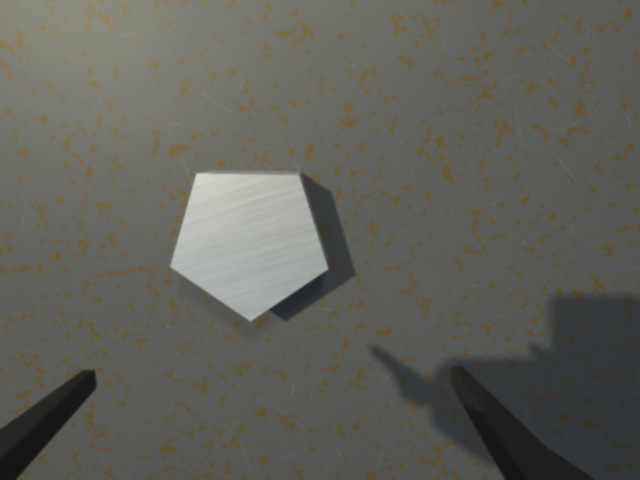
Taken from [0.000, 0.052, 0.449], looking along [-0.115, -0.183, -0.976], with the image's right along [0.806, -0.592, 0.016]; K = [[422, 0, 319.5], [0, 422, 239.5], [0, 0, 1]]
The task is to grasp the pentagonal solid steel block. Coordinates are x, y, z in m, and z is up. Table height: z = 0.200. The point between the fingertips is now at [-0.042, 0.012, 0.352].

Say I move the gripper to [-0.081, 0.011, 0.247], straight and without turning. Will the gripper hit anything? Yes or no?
No

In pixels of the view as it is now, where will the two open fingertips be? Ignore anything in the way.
[144, 311] and [322, 310]

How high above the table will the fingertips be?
0.047 m
